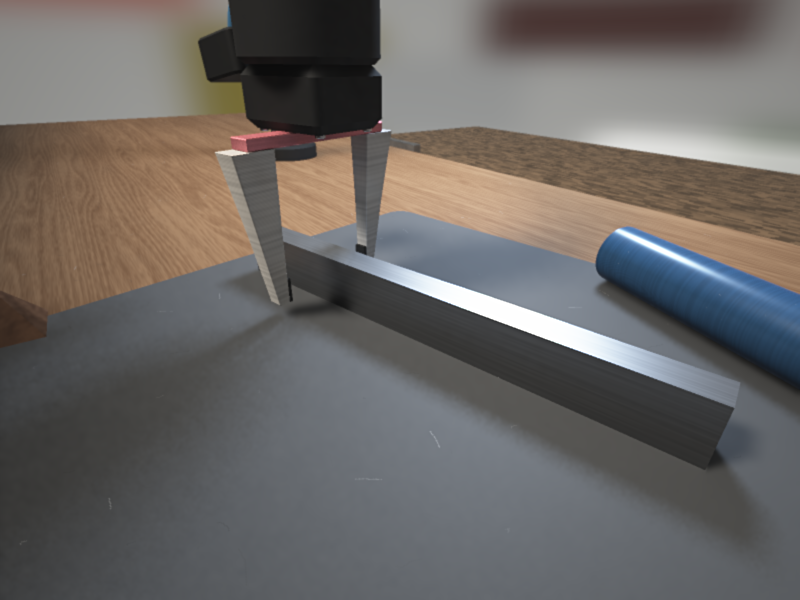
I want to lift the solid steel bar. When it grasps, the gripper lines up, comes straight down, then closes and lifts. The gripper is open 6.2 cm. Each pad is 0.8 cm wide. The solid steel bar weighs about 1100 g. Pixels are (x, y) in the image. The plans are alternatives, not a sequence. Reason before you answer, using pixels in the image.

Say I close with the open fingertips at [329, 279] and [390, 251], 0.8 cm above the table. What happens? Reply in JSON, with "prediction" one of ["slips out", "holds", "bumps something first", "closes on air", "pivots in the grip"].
Way in: a finger hits the solid steel bar at [320, 247].
Answer: {"prediction": "bumps something first"}

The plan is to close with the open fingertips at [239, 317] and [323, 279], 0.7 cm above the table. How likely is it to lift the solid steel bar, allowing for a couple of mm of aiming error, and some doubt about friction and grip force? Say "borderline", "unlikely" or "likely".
Way in: a finger hits the solid steel bar at [327, 247].
Answer: unlikely

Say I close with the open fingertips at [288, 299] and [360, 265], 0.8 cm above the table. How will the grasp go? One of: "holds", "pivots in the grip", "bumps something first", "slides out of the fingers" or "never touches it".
Way in: clear.
The fingers overlap it by 2.2 cm from their tips.
Width at the pads: 1.7 cm
Once gripped, the pads press on it head-on.
Weight: about 1100 g
Center of mass: [420, 307], 7.4 cm horizontally from the middle of where it's gripped
That's more twist than the pads can resist.
Answer: pivots in the grip

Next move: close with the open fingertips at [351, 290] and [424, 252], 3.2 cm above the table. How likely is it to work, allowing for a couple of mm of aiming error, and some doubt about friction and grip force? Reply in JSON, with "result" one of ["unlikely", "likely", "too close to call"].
Way in: clear.
Between the pads: nothing. They close 0.3 cm short of it.
Answer: {"result": "unlikely"}

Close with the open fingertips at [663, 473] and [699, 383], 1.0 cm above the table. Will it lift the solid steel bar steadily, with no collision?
Way in: clear.
The fingers overlap it by 1.9 cm from their tips.
Width at the pads: 1.7 cm
Once gripped, the pads press on it head-on.
Weight: about 1100 g
Center of mass: [420, 307], 12.6 cm horizontally from the middle of where it's gripped
That's more twist than the pads can resist.
Answer: No.
